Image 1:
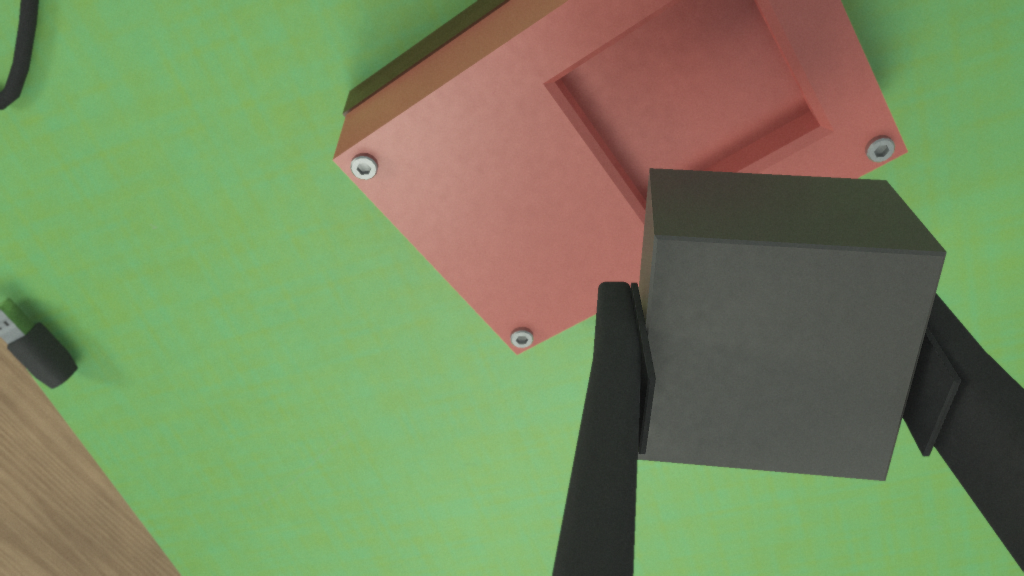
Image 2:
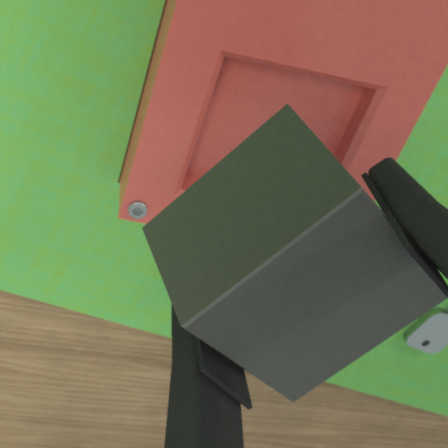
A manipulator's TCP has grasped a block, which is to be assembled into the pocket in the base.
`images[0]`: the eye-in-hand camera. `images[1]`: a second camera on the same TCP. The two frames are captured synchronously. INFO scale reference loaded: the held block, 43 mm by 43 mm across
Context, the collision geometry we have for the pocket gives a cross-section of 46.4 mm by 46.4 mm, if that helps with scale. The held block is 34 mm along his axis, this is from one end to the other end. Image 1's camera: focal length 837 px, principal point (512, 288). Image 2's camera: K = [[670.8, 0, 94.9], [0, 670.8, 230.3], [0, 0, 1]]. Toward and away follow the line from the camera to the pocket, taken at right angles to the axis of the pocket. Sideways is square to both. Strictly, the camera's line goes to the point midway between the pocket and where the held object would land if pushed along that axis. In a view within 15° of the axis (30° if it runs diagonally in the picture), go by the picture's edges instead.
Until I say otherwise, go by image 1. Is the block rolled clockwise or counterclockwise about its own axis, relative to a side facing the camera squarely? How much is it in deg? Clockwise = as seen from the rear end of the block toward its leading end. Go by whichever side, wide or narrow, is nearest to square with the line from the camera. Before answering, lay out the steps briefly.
Across its leading end, its midline runs from (642, 270) to (859, 283)
Square to the camera, that would run from (647, 305) to (859, 246)
So it's rolled about 22° clockwise
Final answer: Clockwise, 22°

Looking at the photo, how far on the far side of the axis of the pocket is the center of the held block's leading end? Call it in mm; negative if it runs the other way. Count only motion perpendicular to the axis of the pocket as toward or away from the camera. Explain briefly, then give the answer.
Image 1: leading end at (749, 276), pocket at (691, 108)
Image 2: leading end at (261, 214), pocket at (274, 145)
Let g be the gap along the axis, d the offset away from image 1's camera, and s the offset to the right in image 1
s ≈ -2.1 mm
In image 1 it looks 34.9 mm out along the axis: 0.48 g + 0.87 d + 0.01 s = 34.9
In image 2 it looks 15.1 mm out along the axis: 0.5 g - 0.6 d + 0.63 s = 15.1
Solving: g = 48.7 mm, d = 13.2 mm
Final answer: 13.2

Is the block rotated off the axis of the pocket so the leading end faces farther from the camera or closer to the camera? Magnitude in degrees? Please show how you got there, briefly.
If it were straight, the block would be seen about 41° from end-on
It's seen about 27° from end-on
Its rear end leans 41 - 27 = 14° closer to the camera, so its leading end points farther from the camera
Final answer: Farther, 14°

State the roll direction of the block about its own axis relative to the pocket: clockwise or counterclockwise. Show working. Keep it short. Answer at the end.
Across its leading end, its midline runs from (642, 270) to (859, 283)
Matched to the pocket, that would run from (656, 323) to (851, 226)
So it's rolled about 35° clockwise
Final answer: Clockwise

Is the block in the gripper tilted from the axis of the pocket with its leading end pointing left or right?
Right
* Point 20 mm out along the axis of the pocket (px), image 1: (709, 150)
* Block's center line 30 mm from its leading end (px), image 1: (773, 354)
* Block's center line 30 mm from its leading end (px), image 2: (315, 298)
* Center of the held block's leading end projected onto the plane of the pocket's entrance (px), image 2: (239, 125)
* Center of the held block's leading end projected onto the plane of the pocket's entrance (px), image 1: (701, 155)
